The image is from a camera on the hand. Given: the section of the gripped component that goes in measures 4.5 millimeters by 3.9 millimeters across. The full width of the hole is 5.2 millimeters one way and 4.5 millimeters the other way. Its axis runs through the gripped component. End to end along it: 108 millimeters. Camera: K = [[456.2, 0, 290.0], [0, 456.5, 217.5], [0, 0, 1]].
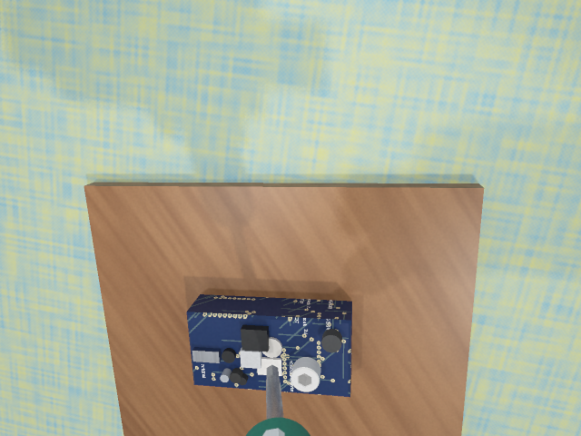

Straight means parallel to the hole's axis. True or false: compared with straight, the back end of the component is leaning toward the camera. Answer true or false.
true

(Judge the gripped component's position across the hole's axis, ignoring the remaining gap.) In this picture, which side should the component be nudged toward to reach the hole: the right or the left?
It should be nudged toward the right.

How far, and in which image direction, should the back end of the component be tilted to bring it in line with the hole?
8° to the left

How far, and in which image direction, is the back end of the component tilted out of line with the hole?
8° to the right

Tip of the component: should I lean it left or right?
Right.

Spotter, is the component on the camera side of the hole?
Yes

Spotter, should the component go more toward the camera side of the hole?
No
